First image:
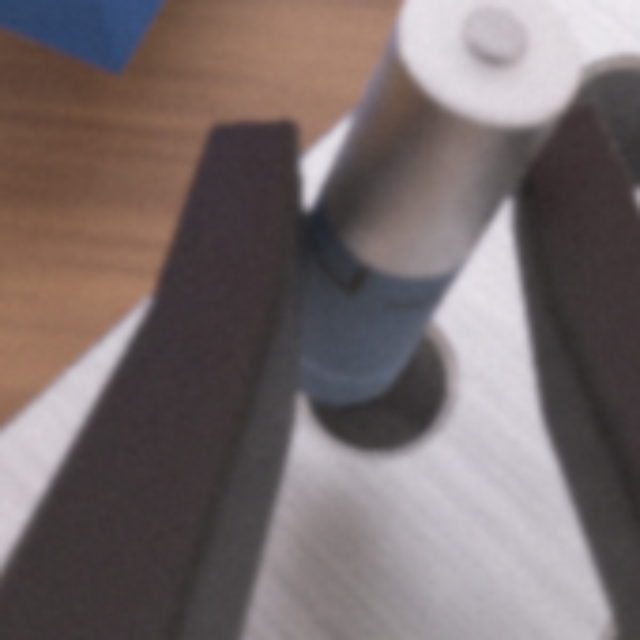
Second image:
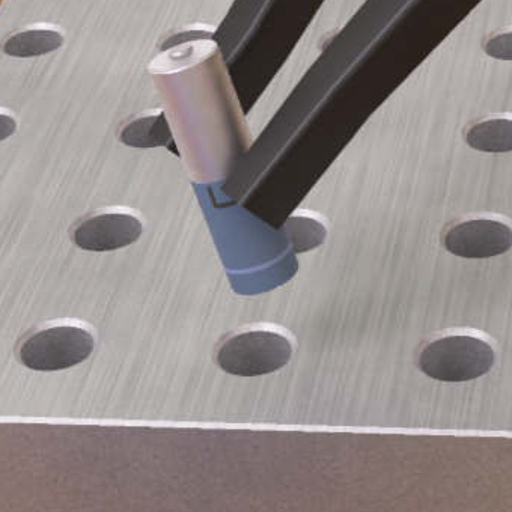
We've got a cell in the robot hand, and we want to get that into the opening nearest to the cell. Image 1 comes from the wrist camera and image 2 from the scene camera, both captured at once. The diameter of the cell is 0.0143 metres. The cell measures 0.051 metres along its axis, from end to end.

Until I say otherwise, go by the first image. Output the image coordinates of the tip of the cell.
(333, 335)

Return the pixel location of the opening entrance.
(375, 376)

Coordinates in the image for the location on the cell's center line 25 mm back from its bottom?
(403, 206)

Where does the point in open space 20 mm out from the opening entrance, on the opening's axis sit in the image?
(376, 305)

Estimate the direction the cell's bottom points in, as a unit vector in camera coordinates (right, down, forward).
[-0.24, 0.59, 0.77]

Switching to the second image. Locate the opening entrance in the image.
(254, 349)

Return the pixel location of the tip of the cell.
(265, 277)

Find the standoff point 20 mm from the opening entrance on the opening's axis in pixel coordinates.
(242, 270)

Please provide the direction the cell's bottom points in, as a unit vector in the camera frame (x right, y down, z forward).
[0.28, 0.88, 0.39]

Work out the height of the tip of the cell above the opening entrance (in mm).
19.2

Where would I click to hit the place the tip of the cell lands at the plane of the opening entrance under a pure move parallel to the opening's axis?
(276, 352)

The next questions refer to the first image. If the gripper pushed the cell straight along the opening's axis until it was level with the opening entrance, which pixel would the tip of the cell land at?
(336, 401)

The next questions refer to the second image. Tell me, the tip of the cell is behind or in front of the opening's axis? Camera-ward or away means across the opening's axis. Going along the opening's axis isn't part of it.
in front

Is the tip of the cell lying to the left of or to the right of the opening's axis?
right

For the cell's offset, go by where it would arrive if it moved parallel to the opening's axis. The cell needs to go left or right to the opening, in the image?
Left

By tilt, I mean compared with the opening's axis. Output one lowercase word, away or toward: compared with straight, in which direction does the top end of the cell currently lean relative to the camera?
away

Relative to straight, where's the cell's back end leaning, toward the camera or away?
It's leaning away from the camera.

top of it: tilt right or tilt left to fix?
right

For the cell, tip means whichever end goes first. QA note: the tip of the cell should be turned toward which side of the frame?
Left

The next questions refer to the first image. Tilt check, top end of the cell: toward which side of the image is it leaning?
Right

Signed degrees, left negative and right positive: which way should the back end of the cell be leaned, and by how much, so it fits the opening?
-15°
